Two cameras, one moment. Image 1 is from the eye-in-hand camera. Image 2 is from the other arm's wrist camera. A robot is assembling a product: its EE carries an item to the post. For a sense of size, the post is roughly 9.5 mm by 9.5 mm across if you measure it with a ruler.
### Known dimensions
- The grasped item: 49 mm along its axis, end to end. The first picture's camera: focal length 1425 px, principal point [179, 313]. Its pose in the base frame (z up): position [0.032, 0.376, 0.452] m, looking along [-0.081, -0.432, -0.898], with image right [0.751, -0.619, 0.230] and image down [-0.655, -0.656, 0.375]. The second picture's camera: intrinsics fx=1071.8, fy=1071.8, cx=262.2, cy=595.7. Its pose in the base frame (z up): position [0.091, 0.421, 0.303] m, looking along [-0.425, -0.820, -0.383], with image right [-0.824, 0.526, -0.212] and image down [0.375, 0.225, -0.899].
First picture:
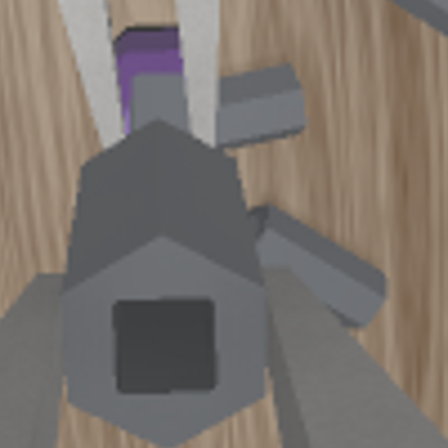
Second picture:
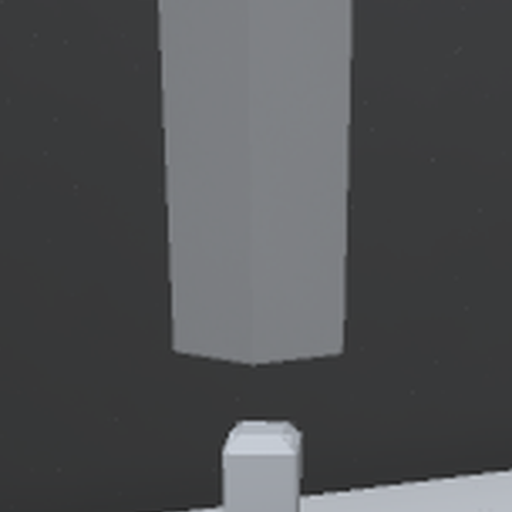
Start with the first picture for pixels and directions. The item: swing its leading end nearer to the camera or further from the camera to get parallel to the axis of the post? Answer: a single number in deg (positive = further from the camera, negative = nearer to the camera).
-0.1
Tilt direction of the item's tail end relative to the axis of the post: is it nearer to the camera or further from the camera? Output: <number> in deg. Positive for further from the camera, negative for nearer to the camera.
-0.1
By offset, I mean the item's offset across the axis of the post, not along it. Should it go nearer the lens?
No
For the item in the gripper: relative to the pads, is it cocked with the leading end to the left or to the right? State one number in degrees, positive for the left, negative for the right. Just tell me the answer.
-0.1
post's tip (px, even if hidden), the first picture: [163, 206]
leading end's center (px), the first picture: [160, 203]
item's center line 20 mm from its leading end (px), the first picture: [162, 252]
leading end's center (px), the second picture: [261, 342]
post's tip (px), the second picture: [262, 428]
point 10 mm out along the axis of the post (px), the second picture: [262, 350]
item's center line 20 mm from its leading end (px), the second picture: [260, 165]
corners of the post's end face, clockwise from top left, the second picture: [236, 418], [294, 419], [290, 437], [229, 436]
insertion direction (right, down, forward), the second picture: [0.01, 0.90, 0.44]
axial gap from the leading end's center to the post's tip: 11.9 mm
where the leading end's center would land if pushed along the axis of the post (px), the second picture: [262, 437]
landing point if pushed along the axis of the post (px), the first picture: [159, 178]
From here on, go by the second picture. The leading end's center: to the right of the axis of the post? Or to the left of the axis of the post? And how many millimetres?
0.0 mm
